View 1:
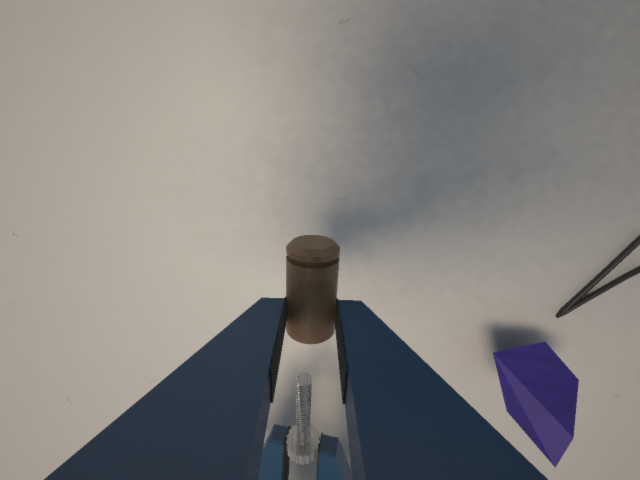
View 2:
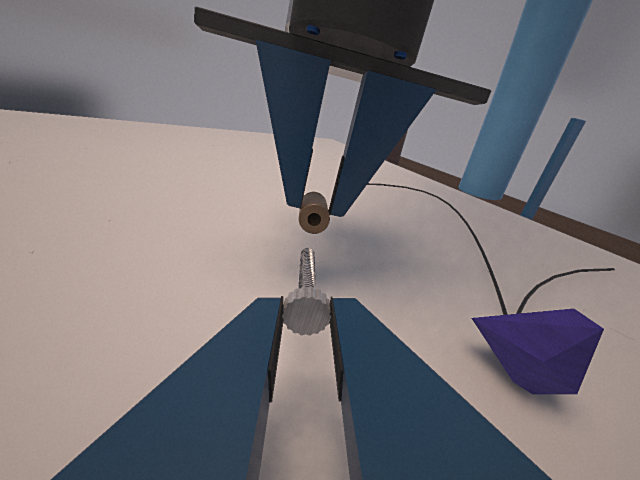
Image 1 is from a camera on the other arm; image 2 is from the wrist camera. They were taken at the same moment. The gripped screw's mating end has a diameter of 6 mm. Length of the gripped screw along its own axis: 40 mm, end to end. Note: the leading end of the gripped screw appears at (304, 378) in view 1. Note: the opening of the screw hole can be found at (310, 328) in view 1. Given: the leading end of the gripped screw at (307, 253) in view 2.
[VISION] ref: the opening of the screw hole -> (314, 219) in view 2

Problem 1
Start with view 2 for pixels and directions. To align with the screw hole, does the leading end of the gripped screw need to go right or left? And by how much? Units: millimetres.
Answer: right, 3.3 mm

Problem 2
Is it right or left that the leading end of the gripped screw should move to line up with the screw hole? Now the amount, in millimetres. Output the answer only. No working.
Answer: right, 3.3 mm

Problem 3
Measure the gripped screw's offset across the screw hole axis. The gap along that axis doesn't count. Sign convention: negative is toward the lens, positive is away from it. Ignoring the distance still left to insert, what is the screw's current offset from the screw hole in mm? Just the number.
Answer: 6.1

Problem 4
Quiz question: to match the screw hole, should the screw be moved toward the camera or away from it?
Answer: Toward it

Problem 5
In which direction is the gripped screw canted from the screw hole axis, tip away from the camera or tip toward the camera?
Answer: toward

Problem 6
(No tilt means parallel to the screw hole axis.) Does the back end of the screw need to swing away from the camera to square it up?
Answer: No
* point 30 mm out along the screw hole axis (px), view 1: (308, 398)
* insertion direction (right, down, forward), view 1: [0.04, -0.94, -0.33]
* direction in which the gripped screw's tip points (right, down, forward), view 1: [0.03, -0.93, -0.38]
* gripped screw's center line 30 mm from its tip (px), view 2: (306, 296)
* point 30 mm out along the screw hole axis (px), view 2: (315, 242)
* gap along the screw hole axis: 27.2 mm
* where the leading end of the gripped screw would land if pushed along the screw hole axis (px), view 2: (307, 231)
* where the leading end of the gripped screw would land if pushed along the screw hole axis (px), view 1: (305, 316)
